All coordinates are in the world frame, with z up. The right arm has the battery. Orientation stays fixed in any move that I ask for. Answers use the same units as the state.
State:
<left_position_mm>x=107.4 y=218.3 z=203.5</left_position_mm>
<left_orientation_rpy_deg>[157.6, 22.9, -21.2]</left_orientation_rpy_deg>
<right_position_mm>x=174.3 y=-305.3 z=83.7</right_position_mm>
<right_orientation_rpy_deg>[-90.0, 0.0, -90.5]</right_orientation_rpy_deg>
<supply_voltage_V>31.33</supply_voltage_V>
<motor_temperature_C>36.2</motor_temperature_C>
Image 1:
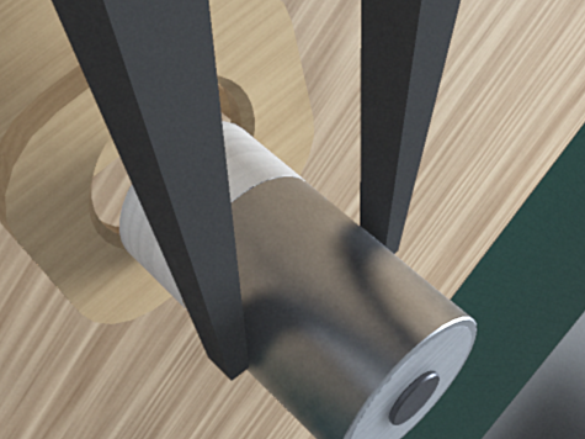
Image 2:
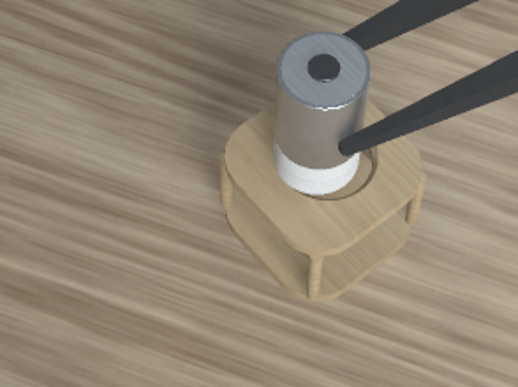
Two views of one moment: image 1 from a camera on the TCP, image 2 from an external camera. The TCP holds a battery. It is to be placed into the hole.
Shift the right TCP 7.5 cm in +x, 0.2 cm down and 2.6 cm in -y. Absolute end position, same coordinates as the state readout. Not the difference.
x=249.3 y=-331.3 z=81.7

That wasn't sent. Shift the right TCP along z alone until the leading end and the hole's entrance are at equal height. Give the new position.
x=174.3 y=-305.3 z=80.7
